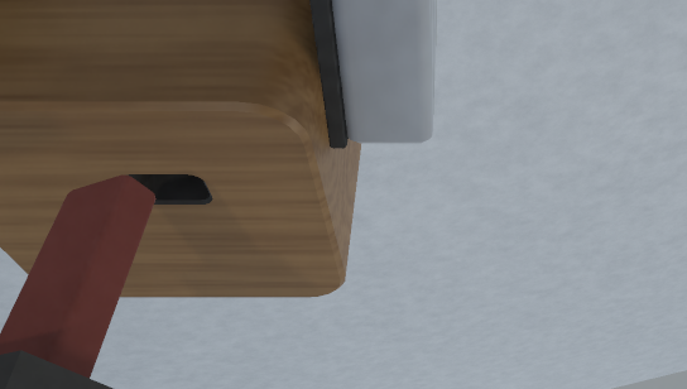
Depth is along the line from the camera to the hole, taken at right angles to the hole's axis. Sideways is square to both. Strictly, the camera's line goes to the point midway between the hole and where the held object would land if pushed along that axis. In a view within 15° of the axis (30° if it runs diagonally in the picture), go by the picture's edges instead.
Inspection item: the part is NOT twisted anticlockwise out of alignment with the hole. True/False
False
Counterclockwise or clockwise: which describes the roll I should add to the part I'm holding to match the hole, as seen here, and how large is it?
Clockwise, 24°.
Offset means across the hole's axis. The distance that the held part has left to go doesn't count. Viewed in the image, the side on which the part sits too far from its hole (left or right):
Left
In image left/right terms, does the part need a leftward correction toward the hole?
No
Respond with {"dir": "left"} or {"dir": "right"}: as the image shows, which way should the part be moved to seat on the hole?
{"dir": "right"}
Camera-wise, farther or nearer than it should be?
Nearer
